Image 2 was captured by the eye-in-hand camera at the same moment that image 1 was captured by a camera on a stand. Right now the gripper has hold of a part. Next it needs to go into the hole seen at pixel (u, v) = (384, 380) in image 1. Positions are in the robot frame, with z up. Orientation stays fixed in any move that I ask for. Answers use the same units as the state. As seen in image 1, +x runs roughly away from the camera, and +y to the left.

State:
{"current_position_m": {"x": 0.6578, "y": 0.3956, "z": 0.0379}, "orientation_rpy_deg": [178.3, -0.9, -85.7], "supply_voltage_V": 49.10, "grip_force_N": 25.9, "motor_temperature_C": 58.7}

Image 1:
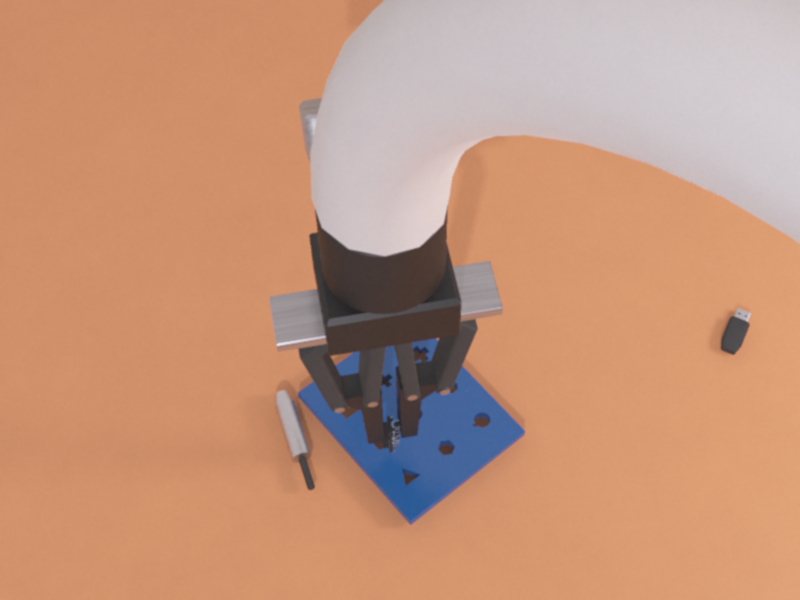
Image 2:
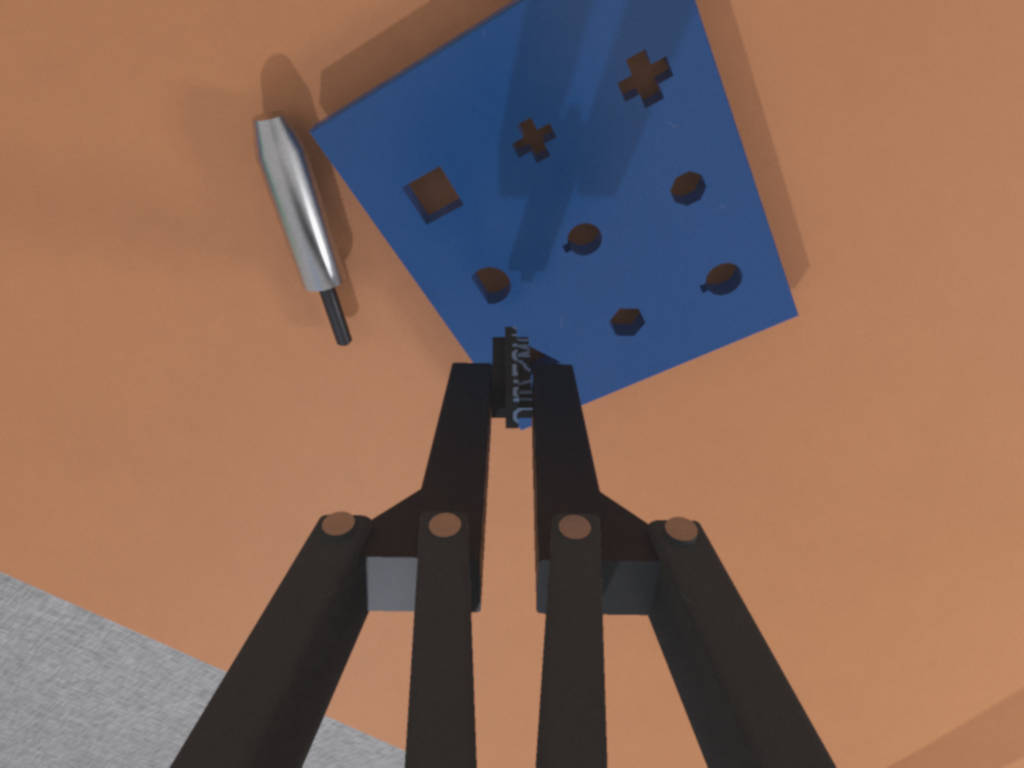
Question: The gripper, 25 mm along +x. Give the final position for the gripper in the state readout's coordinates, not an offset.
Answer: {"x": 0.6828, "y": 0.3956, "z": 0.0379}
